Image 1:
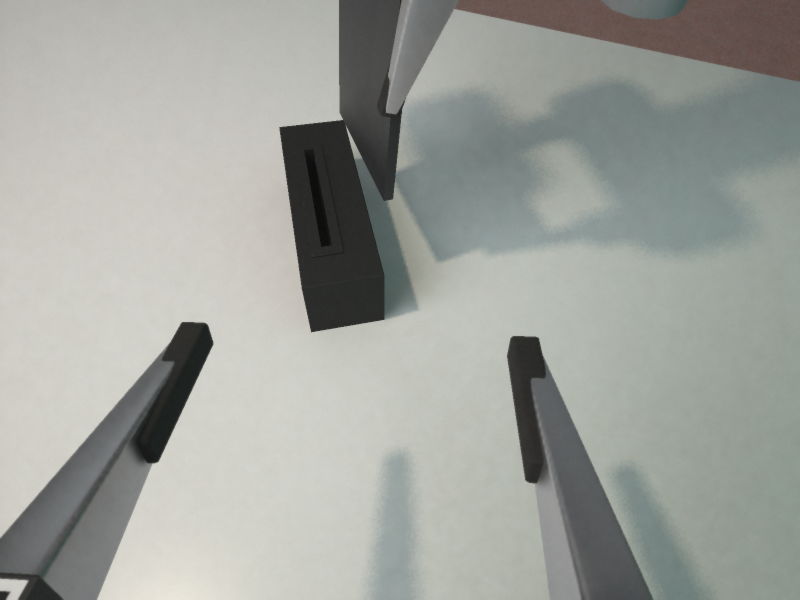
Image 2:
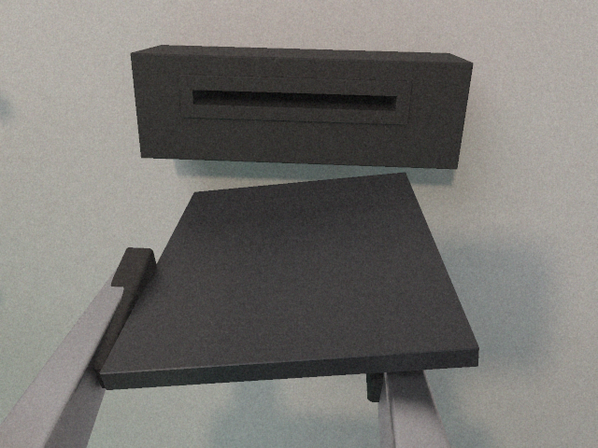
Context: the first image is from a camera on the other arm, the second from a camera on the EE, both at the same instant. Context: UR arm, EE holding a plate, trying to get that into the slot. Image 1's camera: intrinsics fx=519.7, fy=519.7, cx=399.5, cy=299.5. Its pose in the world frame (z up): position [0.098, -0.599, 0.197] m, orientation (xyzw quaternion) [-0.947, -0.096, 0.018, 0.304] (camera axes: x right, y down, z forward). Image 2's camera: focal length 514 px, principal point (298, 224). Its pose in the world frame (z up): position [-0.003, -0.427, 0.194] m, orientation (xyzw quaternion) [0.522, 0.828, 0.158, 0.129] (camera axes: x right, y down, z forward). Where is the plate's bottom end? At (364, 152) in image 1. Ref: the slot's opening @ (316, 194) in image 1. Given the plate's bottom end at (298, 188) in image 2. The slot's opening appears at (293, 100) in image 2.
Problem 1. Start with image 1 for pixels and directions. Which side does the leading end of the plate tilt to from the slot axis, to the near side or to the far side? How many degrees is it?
Near side, 1°
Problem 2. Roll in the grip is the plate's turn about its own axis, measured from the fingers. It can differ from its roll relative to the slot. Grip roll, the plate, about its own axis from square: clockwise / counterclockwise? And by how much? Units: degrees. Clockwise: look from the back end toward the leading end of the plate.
Counterclockwise, 8°
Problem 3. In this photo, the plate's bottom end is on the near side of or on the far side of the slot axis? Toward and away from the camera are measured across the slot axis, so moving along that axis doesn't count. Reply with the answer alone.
Far side
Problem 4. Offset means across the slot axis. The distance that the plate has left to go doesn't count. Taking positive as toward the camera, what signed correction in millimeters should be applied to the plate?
+5 mm
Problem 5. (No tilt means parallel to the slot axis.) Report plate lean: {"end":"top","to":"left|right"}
{"end":"top","to":"right"}
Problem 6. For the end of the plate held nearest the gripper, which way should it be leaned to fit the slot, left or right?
left
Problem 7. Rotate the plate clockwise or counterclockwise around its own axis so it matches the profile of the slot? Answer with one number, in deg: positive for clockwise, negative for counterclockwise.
8
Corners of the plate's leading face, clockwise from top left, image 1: (339, 112), (347, 111), (393, 199), (383, 201)
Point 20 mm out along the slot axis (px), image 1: (312, 160)
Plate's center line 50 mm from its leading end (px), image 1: (368, 45)
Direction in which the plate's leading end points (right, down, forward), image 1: [-0.09, 0.61, 0.79]
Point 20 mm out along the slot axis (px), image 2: (289, 112)
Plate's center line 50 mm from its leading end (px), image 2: (292, 274)
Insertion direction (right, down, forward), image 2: [0.05, -0.40, 0.92]
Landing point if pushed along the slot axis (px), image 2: (301, 170)
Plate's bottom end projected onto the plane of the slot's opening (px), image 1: (365, 183)
